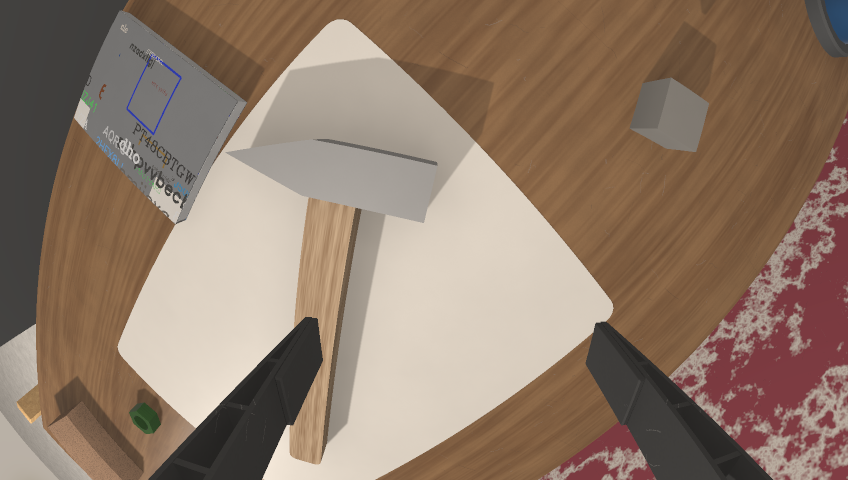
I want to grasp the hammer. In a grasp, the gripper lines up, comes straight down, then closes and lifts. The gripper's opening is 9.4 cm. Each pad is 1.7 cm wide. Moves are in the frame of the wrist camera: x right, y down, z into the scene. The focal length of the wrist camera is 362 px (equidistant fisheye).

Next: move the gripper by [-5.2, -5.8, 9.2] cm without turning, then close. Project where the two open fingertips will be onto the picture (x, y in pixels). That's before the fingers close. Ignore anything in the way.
[281, 200] and [435, 202]

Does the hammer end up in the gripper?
Yes.
